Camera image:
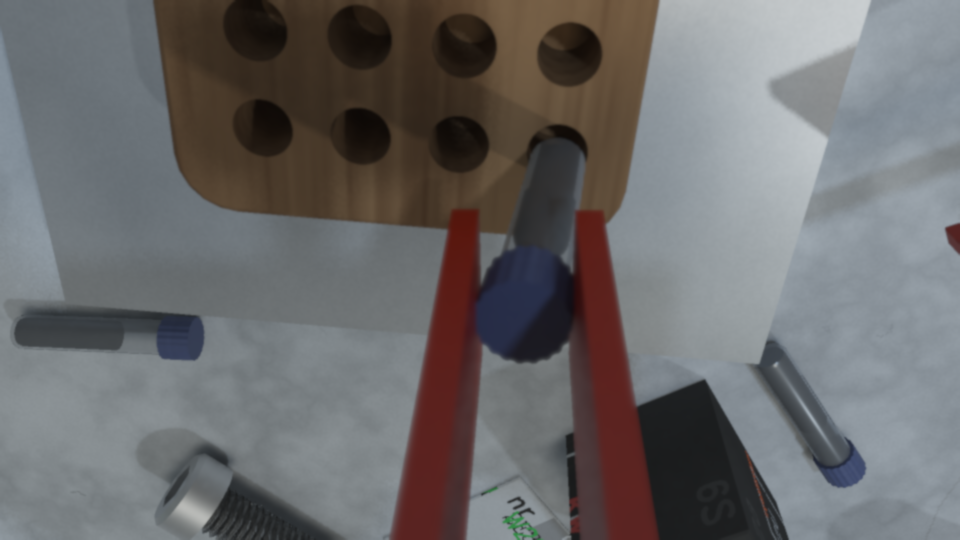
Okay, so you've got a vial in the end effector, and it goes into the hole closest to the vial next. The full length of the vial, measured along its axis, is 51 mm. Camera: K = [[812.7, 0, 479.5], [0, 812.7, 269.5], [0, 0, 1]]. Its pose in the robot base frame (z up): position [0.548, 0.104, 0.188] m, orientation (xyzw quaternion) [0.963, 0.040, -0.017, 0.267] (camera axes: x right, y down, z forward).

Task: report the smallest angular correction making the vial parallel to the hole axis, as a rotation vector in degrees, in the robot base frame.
[0, 7, 0]

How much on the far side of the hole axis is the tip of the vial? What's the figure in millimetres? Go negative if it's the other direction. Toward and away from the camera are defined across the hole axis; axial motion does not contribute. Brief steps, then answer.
Tip at [557, 162], hole at [557, 153]
Gap along the axis ≈ 3.3 mm
Pushed straight in, it lands at [557, 155]
Its miss has a component of 1.9 px away from the camera
Scale that way ≈ 5.21 px/mm
Offset = 1.9 / 5.21 = 0.4 mm
Answer: 0.4

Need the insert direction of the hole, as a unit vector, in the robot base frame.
[0.00, 0.00, -1.00]

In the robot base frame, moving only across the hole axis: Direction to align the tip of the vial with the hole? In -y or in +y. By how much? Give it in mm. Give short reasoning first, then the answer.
Move right ≈ 0.0 mm, along [0.98, 0.18, 0.00]
Move away from the camera ≈ -0.4 mm, along [0.18, -0.98, 0.00]
y: 0.0 × 0.18 + -0.4 × -0.98 = 0.4 mm
Answer: +y, 0.4 mm

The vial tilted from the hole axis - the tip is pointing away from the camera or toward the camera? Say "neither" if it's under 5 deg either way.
neither
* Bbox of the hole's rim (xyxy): [526, 124, 588, 181]
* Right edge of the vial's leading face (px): [583, 161]
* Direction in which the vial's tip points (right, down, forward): [0.17, -0.50, 0.85]
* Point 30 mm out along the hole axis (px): [562, 232]
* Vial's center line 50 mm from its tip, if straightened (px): [568, 325]
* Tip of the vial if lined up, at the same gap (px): [557, 160]
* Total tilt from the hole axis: 7 deg
